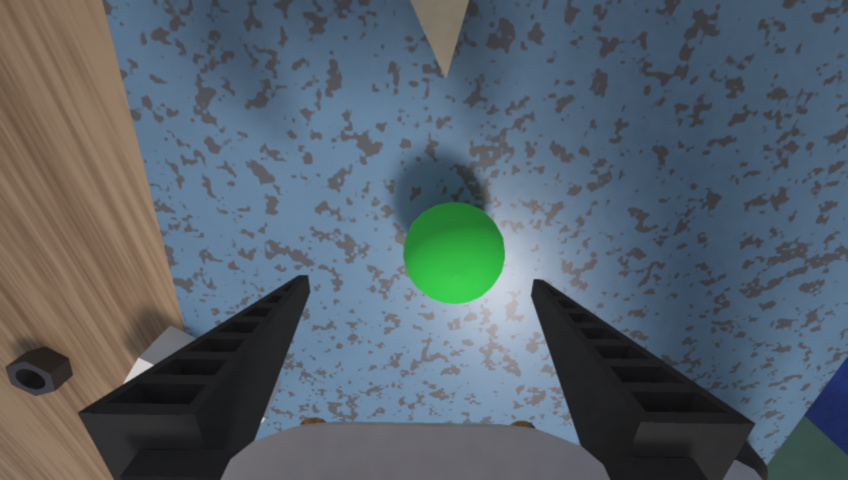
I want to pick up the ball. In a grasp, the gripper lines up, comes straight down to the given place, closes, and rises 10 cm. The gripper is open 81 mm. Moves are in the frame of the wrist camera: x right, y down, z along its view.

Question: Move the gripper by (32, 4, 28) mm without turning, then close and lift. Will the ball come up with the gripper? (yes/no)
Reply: no

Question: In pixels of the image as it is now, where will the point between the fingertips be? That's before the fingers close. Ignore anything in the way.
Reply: (494, 286)

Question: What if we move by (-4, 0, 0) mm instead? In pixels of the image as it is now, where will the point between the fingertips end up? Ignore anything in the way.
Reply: (410, 285)

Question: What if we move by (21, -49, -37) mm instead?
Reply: (497, 118)

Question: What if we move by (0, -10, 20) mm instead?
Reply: (421, 255)

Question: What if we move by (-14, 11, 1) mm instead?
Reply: (381, 315)

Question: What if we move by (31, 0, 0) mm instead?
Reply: (507, 285)

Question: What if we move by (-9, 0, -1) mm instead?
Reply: (396, 285)

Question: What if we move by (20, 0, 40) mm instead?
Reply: (463, 275)

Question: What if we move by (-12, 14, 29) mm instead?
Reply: (394, 308)
